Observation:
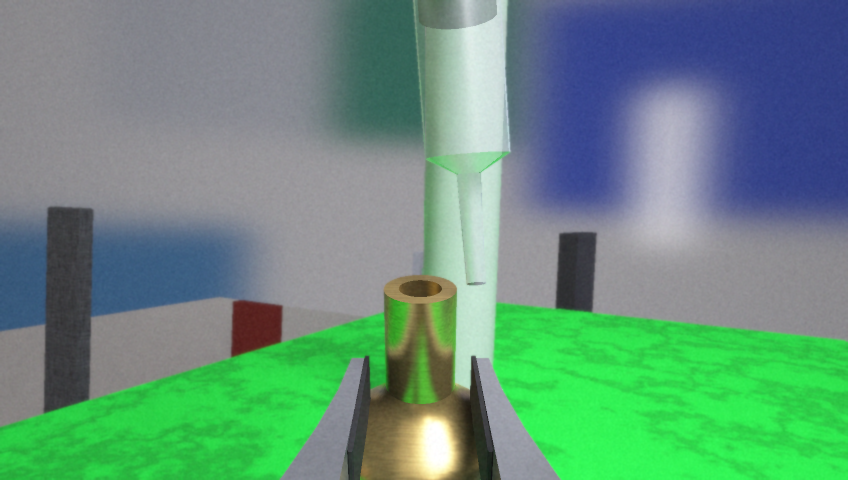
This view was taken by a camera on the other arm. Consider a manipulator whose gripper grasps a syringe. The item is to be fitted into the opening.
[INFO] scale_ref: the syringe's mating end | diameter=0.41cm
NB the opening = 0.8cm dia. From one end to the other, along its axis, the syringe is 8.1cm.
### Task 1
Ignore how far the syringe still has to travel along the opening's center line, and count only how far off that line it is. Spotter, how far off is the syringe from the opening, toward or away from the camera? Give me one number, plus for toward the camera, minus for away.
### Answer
+4.6 mm

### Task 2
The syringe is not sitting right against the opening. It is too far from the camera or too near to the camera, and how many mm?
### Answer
Too near to the camera, by 4.6 mm.

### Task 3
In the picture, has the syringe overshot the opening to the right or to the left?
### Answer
It has overshot to the right.

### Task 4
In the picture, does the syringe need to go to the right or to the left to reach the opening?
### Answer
It needs to go to the left.

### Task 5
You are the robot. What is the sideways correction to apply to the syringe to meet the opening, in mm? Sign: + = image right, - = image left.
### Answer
-9.9 mm

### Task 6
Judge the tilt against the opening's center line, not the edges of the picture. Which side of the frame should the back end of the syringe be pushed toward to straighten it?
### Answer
Right

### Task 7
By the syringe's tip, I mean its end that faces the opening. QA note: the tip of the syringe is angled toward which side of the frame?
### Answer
Right

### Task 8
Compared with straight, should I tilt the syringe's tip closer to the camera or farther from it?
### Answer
Farther from the camera.
